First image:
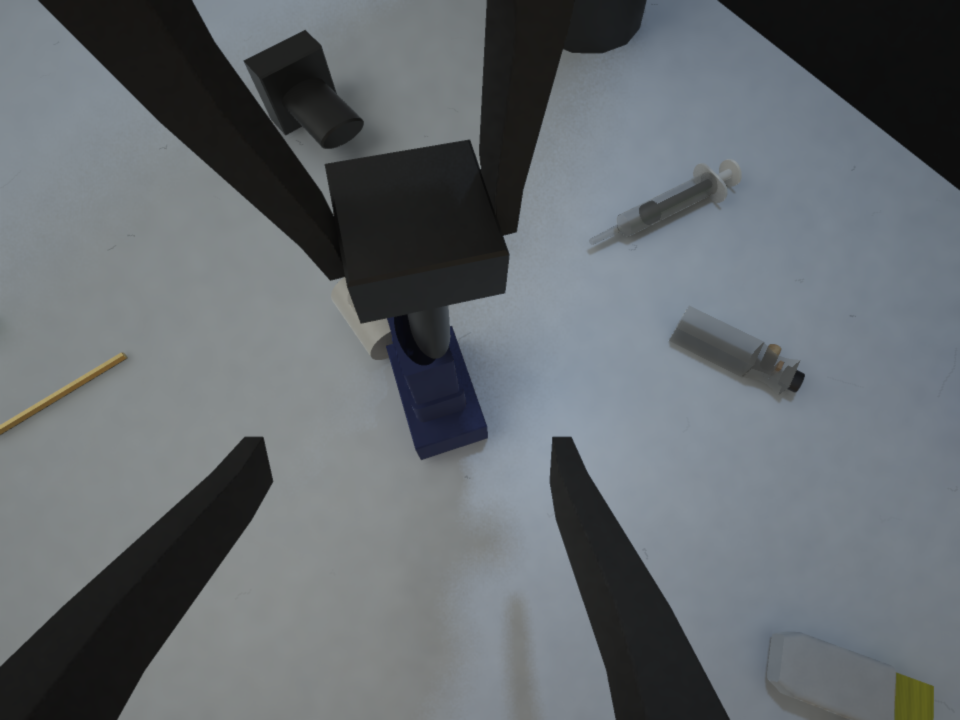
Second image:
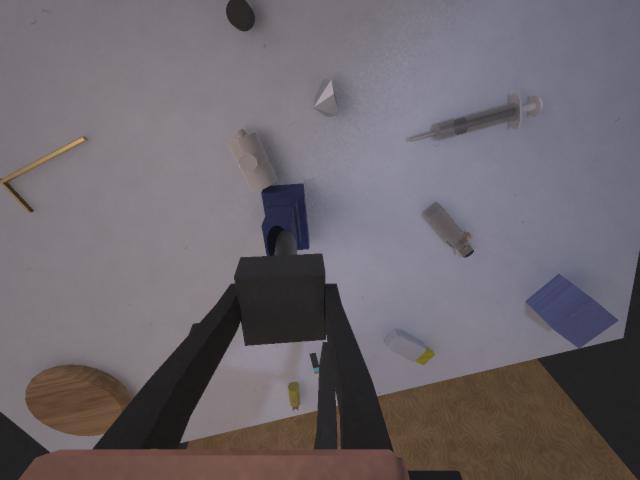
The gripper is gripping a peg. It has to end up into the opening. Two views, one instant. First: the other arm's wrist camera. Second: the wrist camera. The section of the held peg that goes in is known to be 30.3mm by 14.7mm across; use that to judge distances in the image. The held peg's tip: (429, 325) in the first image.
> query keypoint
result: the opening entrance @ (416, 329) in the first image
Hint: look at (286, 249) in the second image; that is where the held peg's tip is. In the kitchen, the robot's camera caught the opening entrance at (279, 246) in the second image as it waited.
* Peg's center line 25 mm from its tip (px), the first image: (424, 289)
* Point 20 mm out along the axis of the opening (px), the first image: (408, 303)
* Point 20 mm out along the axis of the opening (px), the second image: (276, 260)
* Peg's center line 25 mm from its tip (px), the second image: (285, 268)
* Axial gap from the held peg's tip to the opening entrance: 2.9 mm
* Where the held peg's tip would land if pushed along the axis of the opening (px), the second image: (286, 247)
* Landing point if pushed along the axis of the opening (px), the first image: (430, 328)
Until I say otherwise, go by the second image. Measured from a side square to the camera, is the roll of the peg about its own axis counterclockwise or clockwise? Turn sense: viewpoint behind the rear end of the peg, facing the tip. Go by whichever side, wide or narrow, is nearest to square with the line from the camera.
Counterclockwise
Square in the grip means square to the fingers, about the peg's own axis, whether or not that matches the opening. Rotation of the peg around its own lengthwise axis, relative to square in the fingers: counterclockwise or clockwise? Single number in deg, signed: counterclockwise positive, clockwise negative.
0.0
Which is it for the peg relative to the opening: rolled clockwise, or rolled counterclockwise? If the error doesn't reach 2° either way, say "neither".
Clockwise
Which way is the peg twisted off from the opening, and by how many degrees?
Clockwise, 3.6°
